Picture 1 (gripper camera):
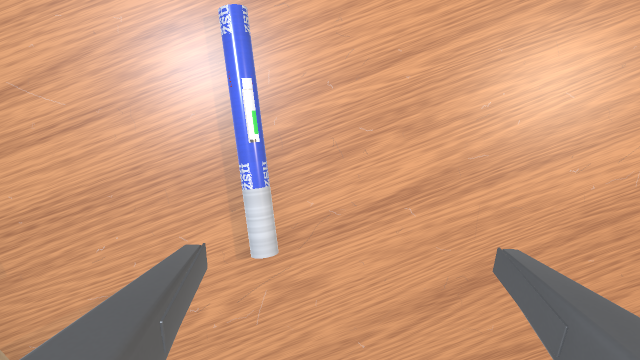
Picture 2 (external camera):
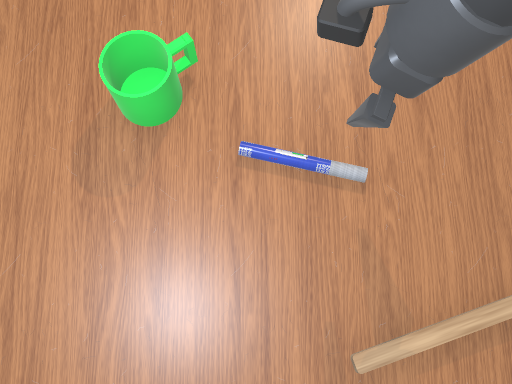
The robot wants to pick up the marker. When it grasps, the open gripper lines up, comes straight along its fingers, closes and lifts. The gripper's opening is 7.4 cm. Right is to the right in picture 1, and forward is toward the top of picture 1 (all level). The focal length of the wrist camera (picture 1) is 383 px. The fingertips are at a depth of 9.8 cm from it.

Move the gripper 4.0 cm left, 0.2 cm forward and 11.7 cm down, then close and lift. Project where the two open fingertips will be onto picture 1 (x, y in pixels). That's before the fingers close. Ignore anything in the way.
(193, 190) and (326, 193)

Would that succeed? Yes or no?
No
